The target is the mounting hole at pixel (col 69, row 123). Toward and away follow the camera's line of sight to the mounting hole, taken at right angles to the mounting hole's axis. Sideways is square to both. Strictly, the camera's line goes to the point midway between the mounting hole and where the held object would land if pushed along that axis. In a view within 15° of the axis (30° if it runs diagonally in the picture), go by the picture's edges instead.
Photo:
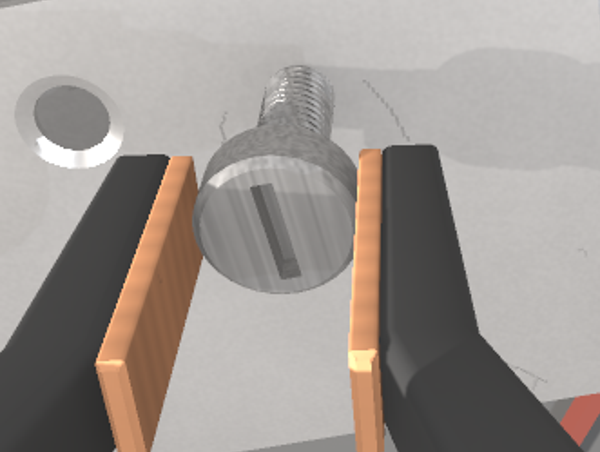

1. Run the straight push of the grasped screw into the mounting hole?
No. Shift the grasped screw 22.5 mm left and 13.7 mm away from the camera. Then guide it straight in.
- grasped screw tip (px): (300, 95)
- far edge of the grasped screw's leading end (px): (288, 122)
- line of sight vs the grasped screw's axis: 28 deg
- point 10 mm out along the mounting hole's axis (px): (42, 169)
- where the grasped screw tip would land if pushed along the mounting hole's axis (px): (300, 94)
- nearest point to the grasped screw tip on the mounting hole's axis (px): (69, 123)
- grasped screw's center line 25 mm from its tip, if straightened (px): (277, 223)
